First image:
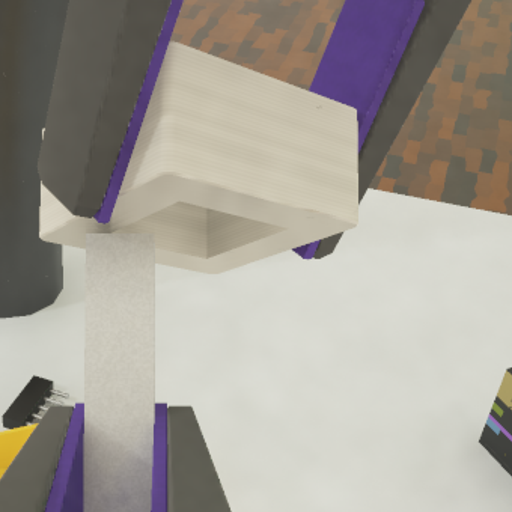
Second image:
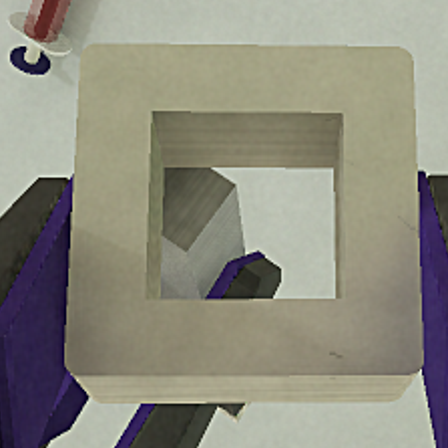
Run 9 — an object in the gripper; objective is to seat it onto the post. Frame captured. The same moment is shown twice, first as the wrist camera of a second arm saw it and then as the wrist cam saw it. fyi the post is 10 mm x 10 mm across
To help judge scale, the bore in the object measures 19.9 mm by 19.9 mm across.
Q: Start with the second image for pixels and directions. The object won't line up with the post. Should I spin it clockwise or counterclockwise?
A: Spin it 35° clockwise.
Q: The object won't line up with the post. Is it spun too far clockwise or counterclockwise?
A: It's spun 35° too far counterclockwise.
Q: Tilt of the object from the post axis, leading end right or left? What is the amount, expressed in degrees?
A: left, 1°
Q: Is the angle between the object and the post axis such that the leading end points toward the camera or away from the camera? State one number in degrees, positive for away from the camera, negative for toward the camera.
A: 0
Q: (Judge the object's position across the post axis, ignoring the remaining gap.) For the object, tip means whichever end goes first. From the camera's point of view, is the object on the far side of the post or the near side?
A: The near side
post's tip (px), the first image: (121, 242)
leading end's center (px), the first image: (194, 232)
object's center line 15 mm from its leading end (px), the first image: (195, 136)
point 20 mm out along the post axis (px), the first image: (122, 114)
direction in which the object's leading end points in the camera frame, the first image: [-0.01, 0.99, -0.12]
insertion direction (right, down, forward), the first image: [0.00, 1.00, -0.10]
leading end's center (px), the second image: (248, 249)
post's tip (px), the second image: (177, 194)
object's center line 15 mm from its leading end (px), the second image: (247, 210)
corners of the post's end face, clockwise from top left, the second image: (168, 139), (236, 184), (186, 252), (117, 205)
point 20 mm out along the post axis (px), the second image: (160, 135)
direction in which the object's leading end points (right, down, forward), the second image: [-0.06, 0.31, 0.95]
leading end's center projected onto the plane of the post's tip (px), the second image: (248, 252)
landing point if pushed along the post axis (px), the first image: (194, 241)
